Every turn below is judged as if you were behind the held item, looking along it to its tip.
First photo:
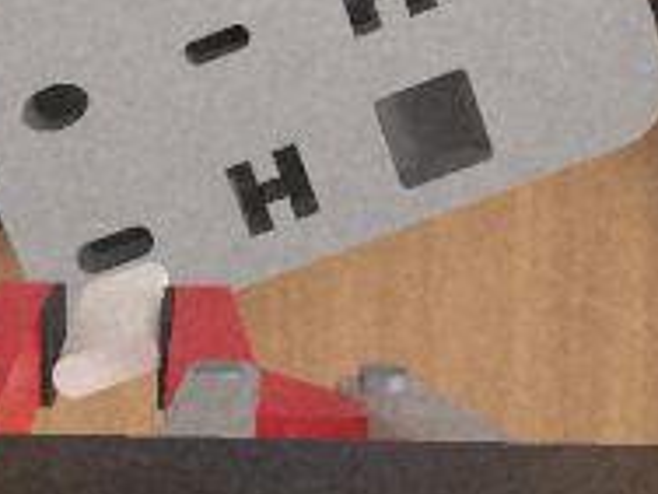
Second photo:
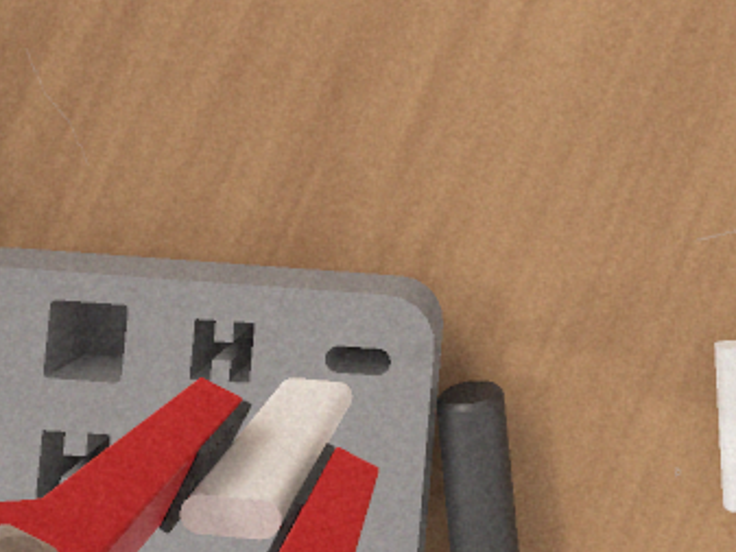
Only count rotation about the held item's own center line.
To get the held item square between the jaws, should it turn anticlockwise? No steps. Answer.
No
